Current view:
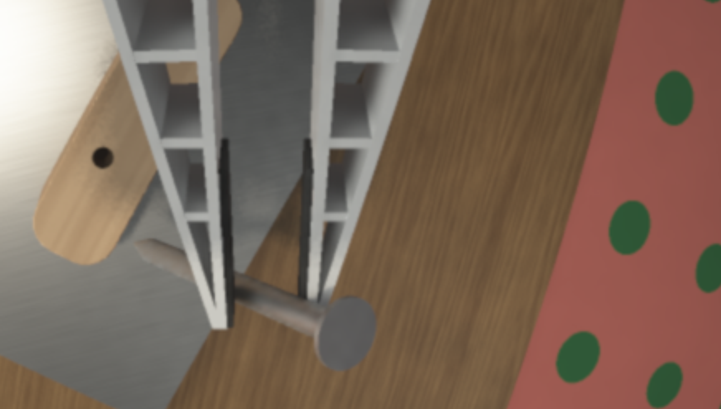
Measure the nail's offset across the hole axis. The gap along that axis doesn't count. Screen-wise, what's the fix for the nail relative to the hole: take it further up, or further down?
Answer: Take it further up on the screen.
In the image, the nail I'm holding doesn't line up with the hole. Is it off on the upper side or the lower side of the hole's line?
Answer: lower
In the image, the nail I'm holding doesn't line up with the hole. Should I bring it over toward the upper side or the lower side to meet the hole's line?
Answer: upper
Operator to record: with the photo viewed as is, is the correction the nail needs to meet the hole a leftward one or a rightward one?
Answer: Leftward
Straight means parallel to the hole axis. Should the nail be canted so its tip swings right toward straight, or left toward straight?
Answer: Right
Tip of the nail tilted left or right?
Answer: Left
